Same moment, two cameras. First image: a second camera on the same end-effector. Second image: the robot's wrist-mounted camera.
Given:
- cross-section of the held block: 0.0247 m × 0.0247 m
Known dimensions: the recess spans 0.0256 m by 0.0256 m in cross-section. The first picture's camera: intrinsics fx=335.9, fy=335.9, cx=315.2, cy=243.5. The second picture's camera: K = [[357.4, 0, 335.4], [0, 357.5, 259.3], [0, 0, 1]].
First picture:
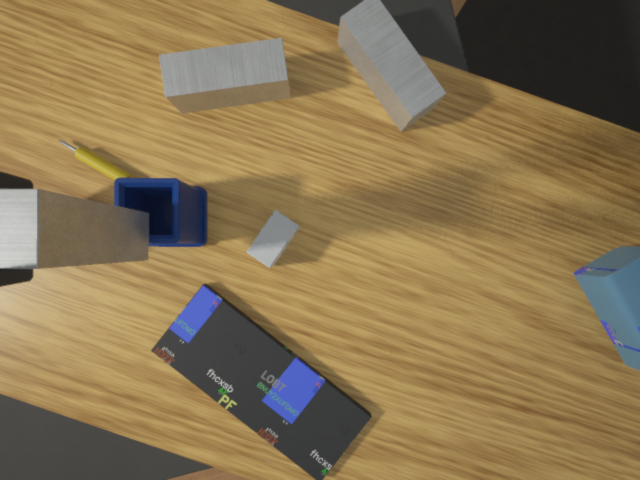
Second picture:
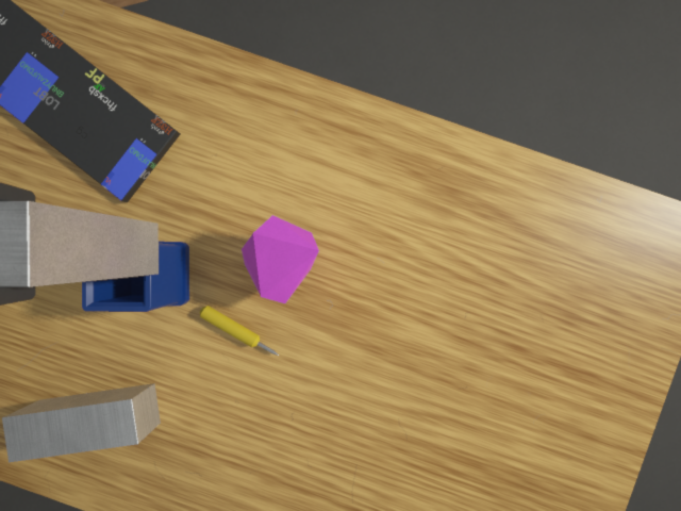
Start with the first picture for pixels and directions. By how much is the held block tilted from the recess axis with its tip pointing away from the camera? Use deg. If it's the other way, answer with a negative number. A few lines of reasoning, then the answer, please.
Tip at [125, 236]
50 mm back along its center line: [52, 232]
If it were straight, that would be at [50, 233]
The difference has a component of 1.5 px toward the camera
At about 2.7 px/mm, that's 1.5 / 2.7 = 0.6 mm
Its rear end leans asin(0.6 / 50) = 1° that way, so its tip points away from the camera
Final answer: 1
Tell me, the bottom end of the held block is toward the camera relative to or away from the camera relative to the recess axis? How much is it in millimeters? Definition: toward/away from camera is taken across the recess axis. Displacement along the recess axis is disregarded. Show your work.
The first picture: tip at [125, 236], recess at [146, 210]
The second picture: tip at [133, 248], recess at [115, 276]
Let g be the gap along the axis, d the offset away from the first picture's camera, and s the offset downward in the first picture
s ≈ 15.1 mm
In the first picture it looks 7.1 mm out along the axis: 0.45 g + 0.89 d - 0.08 s = 7.1
In the second picture it looks -8.5 mm out along the axis: 0.53 g - 0.83 d - 0.18 s = -8.5
Solving: g = 2.1 mm, d = 8.3 mm
Final answer: 8.3 mm away
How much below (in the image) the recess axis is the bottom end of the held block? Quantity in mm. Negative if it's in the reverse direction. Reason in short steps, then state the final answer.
Tip at [125, 236], recess at [146, 210]
Gap along the axis ≈ 2.0 mm
Pushed straight in, it lands at [127, 236]
Its miss has a component of 28.6 px down in the image
Scale that way ≈ 1.89 px/mm
Offset = 28.6 / 1.89 = 15.1 mm
Final answer: 15.1
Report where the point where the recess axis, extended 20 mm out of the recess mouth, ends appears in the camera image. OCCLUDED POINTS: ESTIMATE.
[125, 205]
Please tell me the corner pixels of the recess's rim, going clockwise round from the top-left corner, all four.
[122, 186], [170, 186], [170, 234], [121, 234]
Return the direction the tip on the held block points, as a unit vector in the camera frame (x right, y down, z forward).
[-0.02, 0.01, 1.00]
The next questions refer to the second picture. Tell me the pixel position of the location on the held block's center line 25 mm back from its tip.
[98, 247]
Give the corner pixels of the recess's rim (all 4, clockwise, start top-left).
[90, 251], [141, 251], [141, 302], [90, 302]
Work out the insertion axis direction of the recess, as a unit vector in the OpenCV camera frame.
[0.01, -0.01, 1.00]
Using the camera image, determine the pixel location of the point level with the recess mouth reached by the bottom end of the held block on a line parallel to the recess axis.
[136, 248]
